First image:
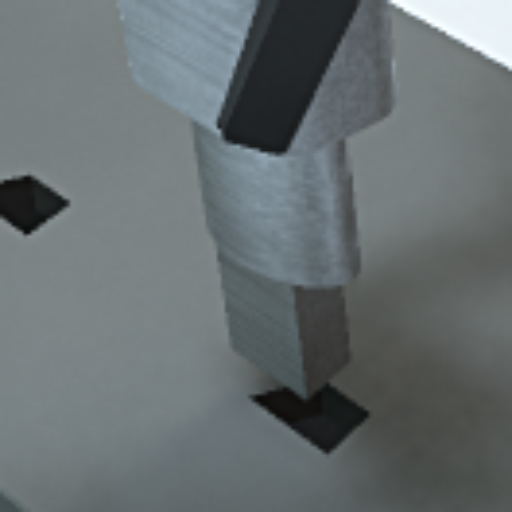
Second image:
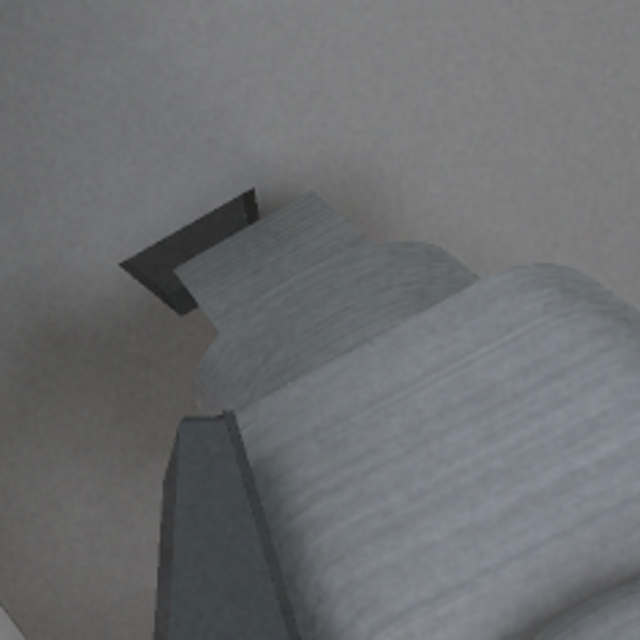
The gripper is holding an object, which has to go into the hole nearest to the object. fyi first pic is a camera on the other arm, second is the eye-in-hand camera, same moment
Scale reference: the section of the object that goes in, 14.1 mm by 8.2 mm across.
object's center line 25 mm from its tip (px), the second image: x=369, y=384
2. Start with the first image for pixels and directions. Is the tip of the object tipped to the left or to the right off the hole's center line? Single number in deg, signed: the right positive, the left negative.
3
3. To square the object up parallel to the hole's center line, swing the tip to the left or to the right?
left
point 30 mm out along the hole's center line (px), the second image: x=313, y=419
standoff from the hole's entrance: 4.2 mm
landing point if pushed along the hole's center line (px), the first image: x=300, y=392
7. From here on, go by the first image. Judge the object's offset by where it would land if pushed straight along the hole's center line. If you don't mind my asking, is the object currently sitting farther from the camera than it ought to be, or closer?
farther
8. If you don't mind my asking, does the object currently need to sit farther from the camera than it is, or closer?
closer
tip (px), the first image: x=298, y=361
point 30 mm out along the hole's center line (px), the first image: x=300, y=174
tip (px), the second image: x=259, y=263
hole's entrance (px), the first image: x=316, y=410
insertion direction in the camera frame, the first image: [0.01, 0.73, 0.68]
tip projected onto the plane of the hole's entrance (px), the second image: x=245, y=245
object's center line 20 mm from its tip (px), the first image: x=277, y=205
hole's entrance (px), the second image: x=205, y=260
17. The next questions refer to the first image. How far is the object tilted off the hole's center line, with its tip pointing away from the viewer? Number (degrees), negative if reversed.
-1
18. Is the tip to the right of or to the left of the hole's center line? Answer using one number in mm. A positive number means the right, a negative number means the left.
-1.7
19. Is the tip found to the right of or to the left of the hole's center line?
left
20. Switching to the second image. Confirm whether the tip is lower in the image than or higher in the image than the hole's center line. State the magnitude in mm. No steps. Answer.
higher, 1.5 mm
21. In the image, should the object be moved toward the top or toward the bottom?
Bottom
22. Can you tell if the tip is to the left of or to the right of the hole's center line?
right
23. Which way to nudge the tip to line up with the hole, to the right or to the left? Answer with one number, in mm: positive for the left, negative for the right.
3.7
